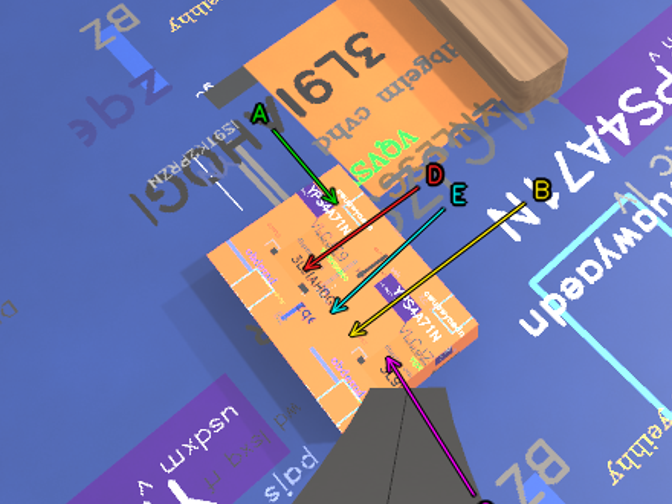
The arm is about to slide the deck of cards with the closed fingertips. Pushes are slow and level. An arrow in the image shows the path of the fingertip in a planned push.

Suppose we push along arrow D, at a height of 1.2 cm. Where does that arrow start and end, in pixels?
From [417, 187] to [305, 268]

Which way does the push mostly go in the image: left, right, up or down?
left

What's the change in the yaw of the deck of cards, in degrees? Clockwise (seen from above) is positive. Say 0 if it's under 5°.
-37
